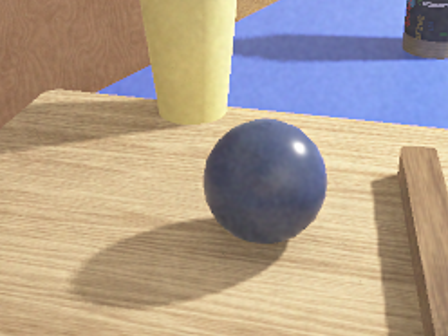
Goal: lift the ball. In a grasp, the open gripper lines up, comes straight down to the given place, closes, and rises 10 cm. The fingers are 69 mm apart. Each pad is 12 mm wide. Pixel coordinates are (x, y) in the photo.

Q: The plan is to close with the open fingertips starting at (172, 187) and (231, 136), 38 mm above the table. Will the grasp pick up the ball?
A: No
